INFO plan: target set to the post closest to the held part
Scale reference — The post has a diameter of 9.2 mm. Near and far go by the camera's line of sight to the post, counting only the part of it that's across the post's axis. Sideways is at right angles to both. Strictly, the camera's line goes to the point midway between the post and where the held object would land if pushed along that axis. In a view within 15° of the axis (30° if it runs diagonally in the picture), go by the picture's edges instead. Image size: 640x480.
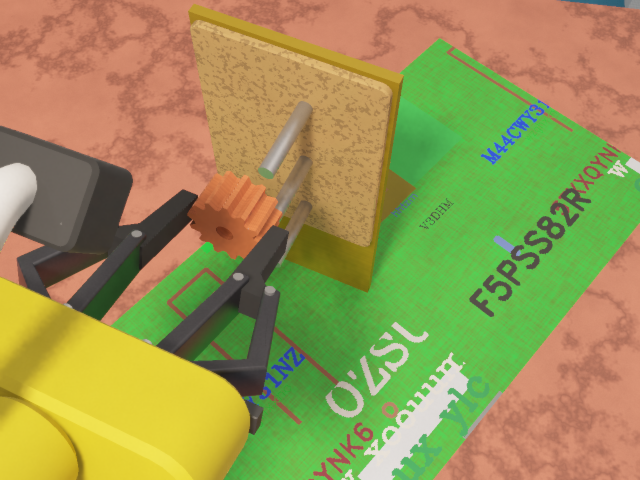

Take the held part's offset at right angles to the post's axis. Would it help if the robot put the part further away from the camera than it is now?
Yes
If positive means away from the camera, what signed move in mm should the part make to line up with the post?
+4.0 mm
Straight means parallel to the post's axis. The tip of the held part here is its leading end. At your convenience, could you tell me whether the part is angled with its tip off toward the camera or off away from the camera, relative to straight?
Away
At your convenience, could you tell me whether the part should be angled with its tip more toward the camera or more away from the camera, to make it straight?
Toward
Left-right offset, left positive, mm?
1.5 mm
